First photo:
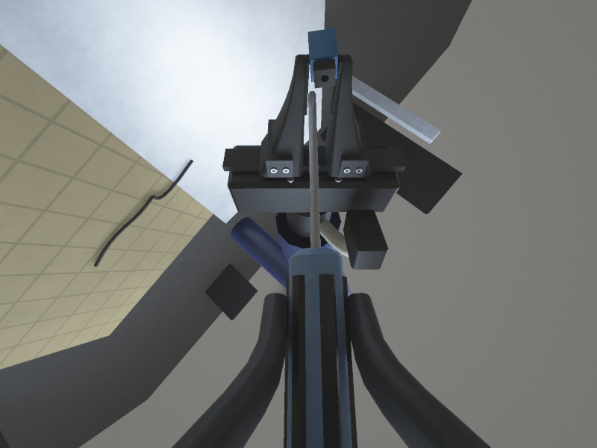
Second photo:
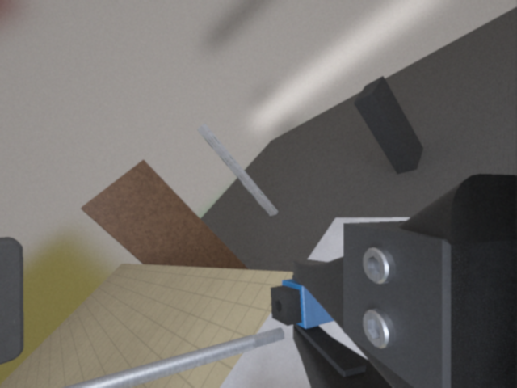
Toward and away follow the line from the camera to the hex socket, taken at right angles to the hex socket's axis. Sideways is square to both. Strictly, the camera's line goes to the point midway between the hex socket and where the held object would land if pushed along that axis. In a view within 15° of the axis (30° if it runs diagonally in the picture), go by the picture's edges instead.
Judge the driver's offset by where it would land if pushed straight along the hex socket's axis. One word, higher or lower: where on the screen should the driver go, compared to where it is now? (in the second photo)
higher
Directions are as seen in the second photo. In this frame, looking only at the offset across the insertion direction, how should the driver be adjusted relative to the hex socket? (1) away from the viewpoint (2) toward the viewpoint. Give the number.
1
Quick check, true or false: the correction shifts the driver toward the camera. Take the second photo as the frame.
False
